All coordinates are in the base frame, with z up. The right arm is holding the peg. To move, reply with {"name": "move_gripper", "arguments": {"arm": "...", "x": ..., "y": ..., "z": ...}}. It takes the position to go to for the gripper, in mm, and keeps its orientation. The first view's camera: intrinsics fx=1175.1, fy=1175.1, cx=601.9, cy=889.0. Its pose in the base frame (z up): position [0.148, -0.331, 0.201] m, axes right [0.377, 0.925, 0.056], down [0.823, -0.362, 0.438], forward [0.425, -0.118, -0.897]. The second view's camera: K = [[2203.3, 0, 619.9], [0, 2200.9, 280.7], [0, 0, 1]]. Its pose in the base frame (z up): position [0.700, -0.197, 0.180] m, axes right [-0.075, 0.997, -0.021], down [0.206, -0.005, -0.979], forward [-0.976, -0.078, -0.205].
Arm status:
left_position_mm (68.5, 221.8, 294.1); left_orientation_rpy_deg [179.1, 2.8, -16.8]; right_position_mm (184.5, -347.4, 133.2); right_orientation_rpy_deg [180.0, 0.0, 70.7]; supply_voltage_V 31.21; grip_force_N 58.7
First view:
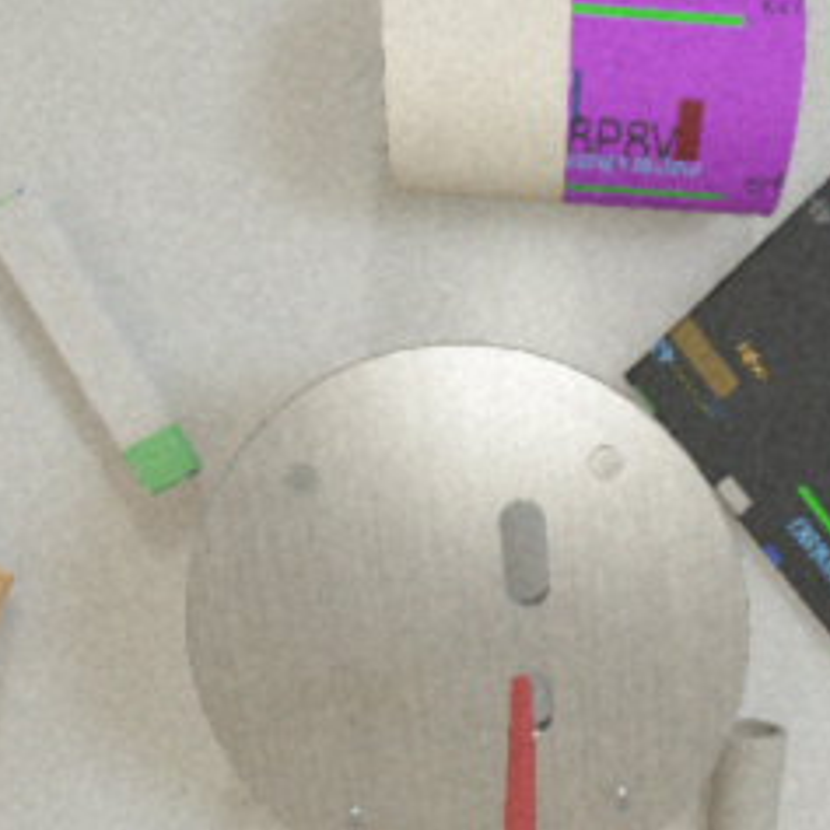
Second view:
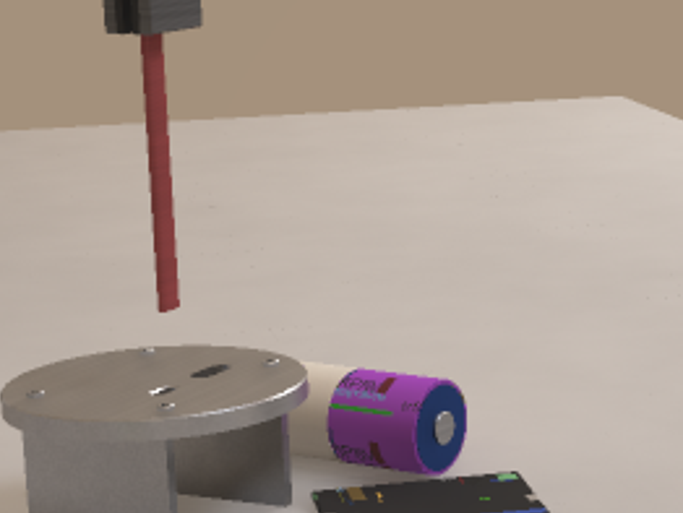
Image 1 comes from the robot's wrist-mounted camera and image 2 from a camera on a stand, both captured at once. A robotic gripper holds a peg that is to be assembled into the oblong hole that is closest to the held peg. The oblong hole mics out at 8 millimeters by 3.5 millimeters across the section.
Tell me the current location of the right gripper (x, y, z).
(184.5, -347.4, 133.2)

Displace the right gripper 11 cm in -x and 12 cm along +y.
{"name": "move_gripper", "arguments": {"arm": "right", "x": 74.5, "y": -227.4, "z": 133.2}}

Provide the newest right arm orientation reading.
[180.0, 0.0, 70.7]
